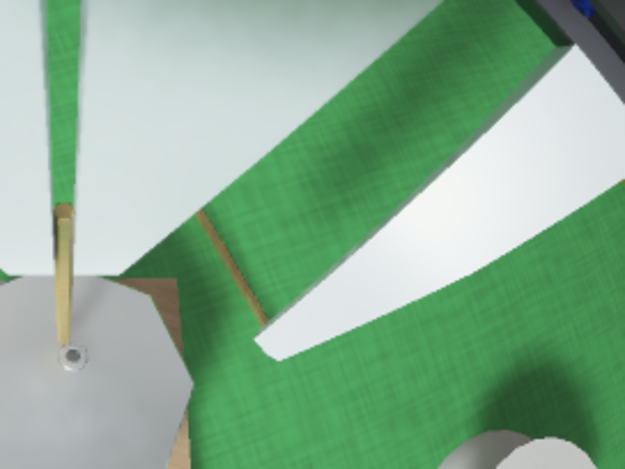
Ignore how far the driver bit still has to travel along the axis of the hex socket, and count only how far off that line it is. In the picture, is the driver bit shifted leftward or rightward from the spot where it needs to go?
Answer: It's shifted leftward.

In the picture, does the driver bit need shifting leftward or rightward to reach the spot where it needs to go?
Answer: It needs shifting rightward.

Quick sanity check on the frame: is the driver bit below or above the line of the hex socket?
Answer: Above
